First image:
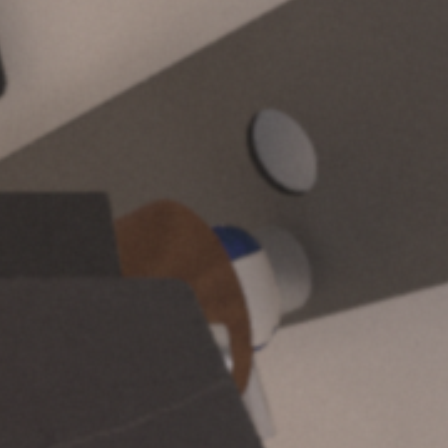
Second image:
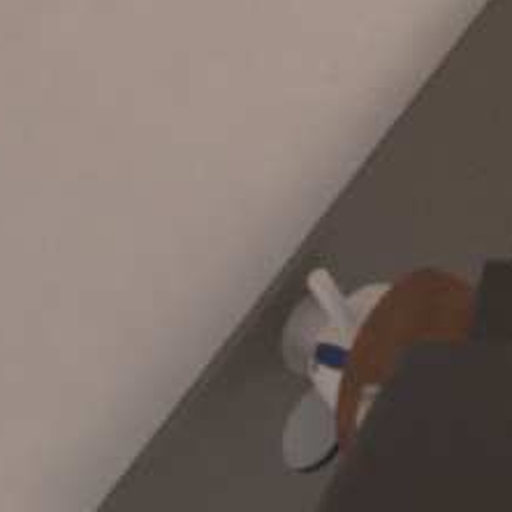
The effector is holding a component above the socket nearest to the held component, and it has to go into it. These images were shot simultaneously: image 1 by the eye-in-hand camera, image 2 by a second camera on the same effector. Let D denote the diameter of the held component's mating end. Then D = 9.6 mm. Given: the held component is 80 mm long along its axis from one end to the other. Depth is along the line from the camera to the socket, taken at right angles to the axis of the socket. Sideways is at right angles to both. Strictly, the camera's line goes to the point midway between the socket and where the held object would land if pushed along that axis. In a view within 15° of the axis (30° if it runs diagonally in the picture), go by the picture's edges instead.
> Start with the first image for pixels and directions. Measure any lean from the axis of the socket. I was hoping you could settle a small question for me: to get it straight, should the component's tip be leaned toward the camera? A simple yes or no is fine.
No
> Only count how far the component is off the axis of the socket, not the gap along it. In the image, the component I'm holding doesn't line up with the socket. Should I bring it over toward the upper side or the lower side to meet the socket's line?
upper
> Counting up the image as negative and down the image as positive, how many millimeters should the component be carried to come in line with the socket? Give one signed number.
-10.8 mm
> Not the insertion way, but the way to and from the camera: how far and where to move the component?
8.7 mm closer to the camera
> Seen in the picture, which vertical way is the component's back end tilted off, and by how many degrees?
Up, 10°
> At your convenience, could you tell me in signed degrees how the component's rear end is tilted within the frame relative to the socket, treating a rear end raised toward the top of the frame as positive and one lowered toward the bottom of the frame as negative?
+10°
